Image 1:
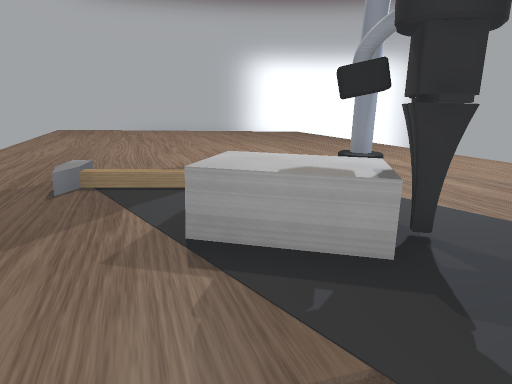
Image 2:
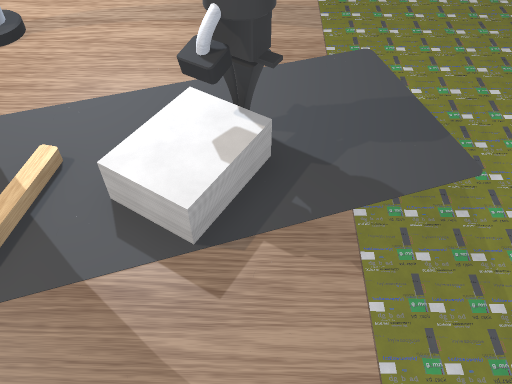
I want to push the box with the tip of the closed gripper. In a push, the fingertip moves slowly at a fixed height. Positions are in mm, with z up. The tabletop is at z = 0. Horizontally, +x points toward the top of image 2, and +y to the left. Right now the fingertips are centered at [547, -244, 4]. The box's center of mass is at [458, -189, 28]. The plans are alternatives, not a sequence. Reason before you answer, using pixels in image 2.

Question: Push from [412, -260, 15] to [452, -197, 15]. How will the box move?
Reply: Center of mass: [191, 158]
Path: [255, 197] to [199, 171]
Looking along the push, its line passes 1 mm left of the center of mass.
That leaves almost no lever to turn it.
Answer: It slides along with almost no turn.

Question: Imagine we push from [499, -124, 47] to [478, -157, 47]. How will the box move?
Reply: Center of mass: [191, 158]
Path: [136, 121] to [162, 133]
The line of the push goes through the center of mass.
That leaves almost no lever to turn it.
Answer: It slides along with almost no turn.
